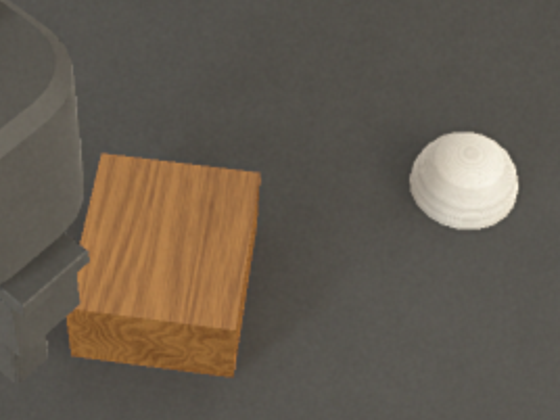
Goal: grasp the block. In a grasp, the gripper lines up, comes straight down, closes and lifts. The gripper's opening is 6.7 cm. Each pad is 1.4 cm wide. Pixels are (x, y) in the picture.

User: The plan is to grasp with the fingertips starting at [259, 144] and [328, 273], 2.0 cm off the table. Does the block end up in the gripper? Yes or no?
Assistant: No
